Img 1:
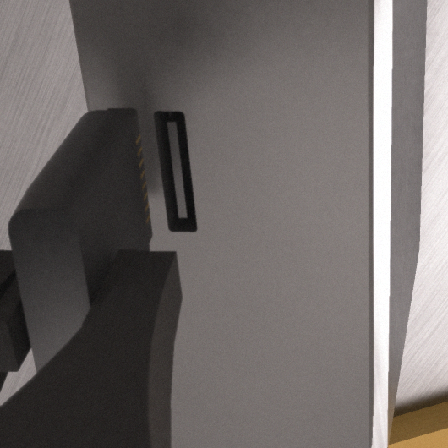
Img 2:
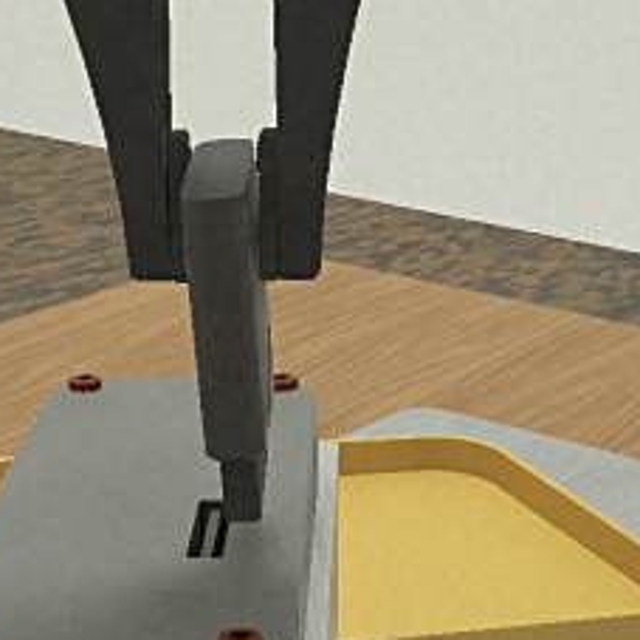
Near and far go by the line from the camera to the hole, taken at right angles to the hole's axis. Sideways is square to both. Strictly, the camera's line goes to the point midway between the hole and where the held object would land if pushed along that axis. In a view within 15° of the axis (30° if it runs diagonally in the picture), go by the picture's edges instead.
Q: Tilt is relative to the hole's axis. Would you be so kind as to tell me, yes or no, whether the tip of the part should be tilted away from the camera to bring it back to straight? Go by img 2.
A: No

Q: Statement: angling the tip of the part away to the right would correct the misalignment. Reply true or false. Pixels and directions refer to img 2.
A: false

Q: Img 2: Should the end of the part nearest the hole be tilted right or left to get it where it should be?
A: left

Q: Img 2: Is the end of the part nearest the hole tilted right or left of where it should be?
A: right

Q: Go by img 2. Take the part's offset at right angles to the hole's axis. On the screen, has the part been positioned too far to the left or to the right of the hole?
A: It has been positioned too far to the right.

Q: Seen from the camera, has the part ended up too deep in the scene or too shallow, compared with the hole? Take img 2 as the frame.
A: Too shallow
